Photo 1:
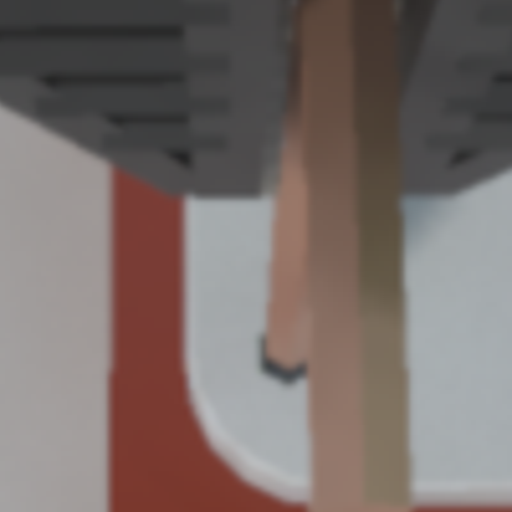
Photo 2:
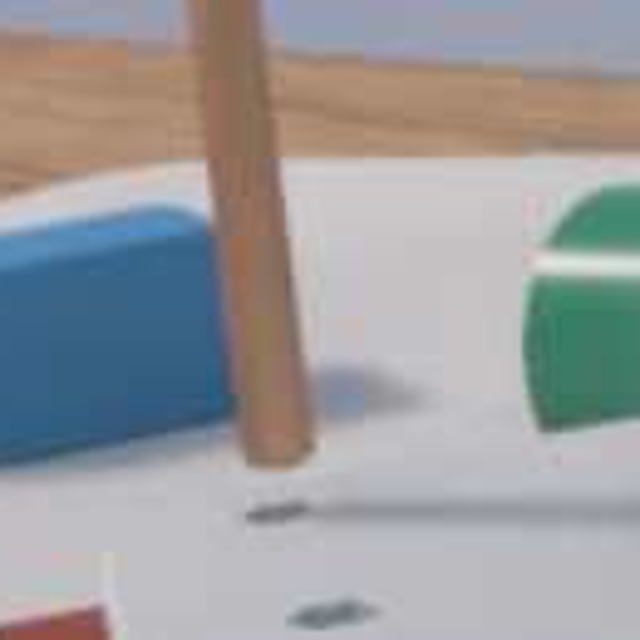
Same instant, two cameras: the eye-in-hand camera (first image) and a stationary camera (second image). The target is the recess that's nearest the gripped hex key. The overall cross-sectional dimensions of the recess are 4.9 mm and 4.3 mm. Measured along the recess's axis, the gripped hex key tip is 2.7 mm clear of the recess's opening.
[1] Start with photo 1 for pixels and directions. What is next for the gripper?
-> It's lined up and straight, so slide it straight in.
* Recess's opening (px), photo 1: (288, 352)
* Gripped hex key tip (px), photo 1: (289, 343)
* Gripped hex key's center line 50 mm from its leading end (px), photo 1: (317, 86)
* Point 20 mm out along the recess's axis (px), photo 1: (298, 274)
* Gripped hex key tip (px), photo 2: (281, 462)
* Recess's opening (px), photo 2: (287, 511)
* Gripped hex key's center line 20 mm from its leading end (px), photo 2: (235, 99)
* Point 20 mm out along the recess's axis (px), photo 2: (241, 147)
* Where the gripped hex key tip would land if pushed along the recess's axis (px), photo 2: (287, 511)
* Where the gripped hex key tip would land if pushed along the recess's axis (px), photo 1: (288, 352)
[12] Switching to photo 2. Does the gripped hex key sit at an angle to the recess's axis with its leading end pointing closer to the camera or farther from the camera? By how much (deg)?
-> 0 deg
